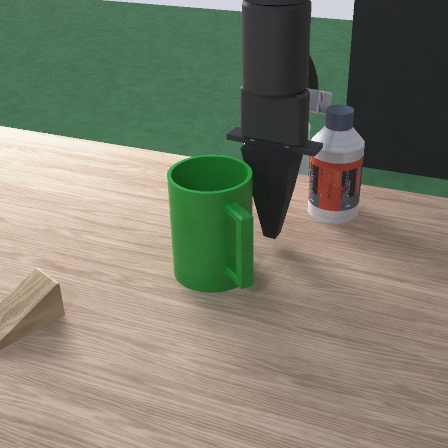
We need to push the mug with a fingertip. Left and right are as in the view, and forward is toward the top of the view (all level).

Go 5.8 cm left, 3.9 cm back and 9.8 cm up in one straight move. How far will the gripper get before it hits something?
About 3.3 cm
